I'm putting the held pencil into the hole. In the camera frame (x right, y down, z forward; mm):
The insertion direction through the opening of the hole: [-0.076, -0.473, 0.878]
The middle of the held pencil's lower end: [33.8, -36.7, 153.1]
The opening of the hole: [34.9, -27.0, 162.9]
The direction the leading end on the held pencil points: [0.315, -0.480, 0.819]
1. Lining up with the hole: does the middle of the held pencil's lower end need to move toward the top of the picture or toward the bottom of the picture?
down
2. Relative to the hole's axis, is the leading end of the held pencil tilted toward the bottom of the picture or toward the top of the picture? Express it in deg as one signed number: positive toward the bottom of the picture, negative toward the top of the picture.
-2
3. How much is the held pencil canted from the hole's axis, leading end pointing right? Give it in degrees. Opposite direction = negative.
23
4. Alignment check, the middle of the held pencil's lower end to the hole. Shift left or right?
right
